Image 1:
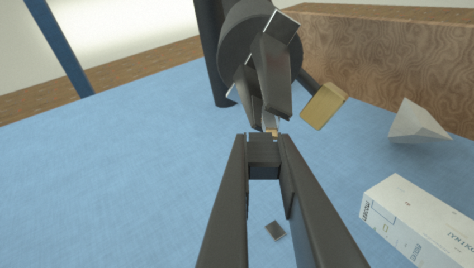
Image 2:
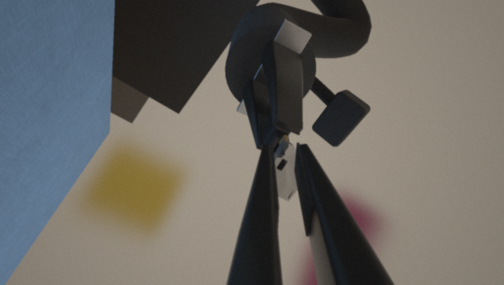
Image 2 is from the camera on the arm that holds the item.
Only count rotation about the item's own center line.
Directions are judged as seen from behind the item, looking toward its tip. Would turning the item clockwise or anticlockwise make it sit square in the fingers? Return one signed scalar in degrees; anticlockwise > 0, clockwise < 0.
28.6
